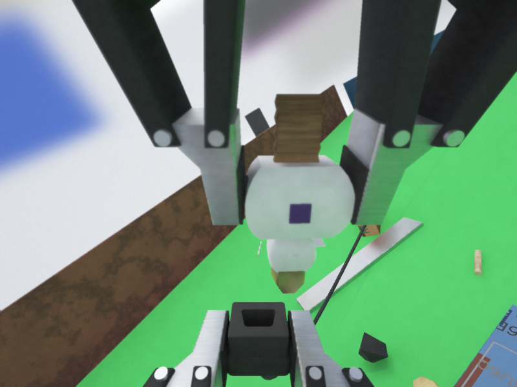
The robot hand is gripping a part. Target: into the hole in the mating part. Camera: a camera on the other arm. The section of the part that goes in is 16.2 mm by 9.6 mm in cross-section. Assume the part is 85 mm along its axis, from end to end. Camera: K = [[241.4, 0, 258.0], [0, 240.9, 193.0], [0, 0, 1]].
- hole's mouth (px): (258, 317)
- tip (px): (288, 289)
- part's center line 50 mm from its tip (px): (294, 190)
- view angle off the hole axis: 43°
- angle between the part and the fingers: 9°
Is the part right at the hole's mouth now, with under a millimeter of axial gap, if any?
no
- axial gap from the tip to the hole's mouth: 12 mm
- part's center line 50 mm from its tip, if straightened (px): (293, 189)
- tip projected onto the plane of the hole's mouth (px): (287, 310)
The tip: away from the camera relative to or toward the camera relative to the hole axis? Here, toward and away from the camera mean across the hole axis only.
away
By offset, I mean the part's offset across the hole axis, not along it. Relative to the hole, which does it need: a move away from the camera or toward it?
toward
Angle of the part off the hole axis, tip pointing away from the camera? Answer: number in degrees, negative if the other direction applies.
+1
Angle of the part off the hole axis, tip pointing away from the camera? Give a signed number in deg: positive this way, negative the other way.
+1
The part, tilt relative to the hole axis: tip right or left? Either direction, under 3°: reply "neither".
neither
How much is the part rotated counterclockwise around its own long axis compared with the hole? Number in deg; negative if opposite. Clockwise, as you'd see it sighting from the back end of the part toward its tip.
+3
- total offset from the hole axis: 15 mm
